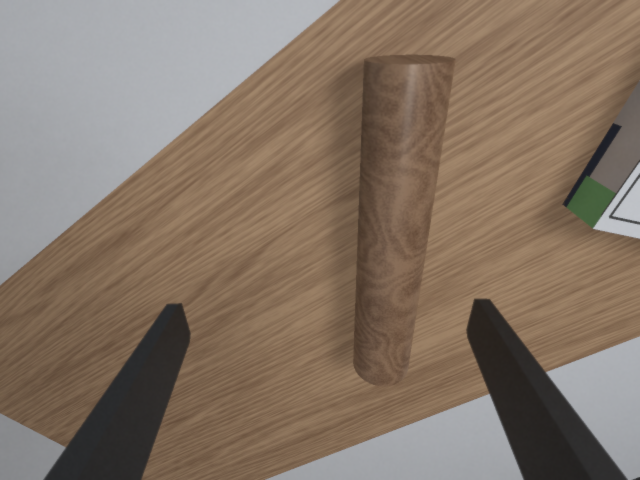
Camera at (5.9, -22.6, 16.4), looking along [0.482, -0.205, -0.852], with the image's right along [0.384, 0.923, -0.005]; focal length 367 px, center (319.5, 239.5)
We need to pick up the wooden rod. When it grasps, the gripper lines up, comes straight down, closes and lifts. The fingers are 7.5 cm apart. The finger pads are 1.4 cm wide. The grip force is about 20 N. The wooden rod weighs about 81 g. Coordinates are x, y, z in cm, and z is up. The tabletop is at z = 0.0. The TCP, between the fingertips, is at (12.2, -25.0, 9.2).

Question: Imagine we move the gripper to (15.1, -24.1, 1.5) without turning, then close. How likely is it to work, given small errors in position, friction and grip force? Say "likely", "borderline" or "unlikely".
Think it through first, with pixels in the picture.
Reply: Open fingertips: (287, 239) and (445, 236)
Their height above the table: 1.5 cm
Way in: clear.
The fingers overlap it by 1.8 cm from their tips.
Width at the pads: 3.2 cm
Once gripped, the pads press on it head-on.
Weight: about 81 g
Center of mass: (391, 247), 0.5 cm horizontally from the middle of where it's gripped
The pads can hold that.
Answer: likely

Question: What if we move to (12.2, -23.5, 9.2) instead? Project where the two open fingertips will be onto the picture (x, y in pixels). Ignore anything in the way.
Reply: (236, 302) and (529, 297)

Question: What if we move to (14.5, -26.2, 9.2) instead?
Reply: (193, 380) and (443, 377)
